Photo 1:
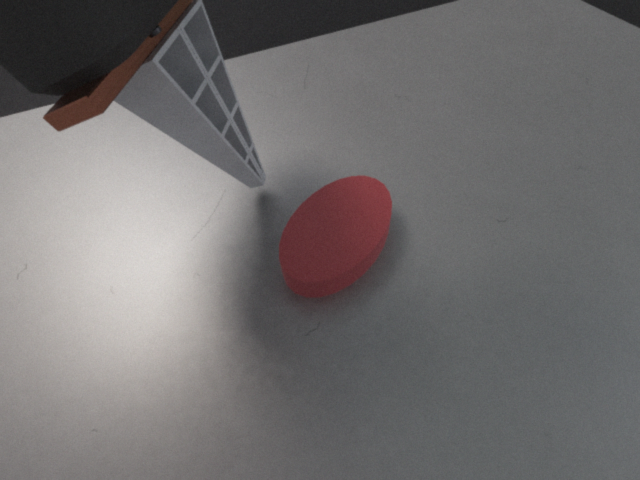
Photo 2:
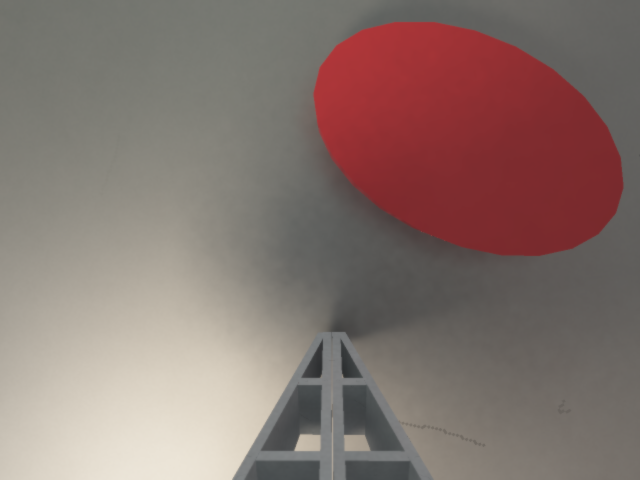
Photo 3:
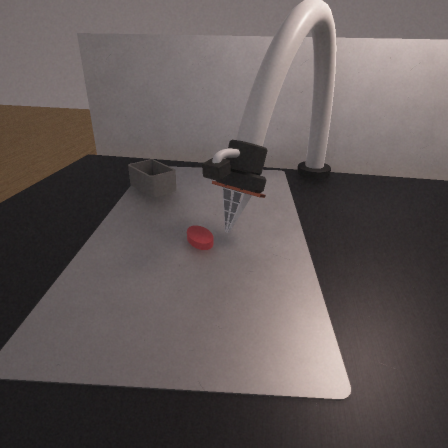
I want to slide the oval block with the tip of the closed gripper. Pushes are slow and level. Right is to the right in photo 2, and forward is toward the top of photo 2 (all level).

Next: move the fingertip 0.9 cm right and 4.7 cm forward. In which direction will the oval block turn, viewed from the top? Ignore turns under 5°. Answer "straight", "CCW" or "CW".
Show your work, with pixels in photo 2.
The push goes from [331, 346] to [371, 140].
In photo 2, it goes mostly up.
The center of mass is at [460, 143].
The push's line passes left of the center of mass.
Pushing up, left of the center of mass, turns it clockwise.
Answer: CW

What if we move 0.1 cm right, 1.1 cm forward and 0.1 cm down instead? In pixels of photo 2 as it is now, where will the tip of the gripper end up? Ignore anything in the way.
[334, 299]

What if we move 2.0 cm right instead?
[417, 347]
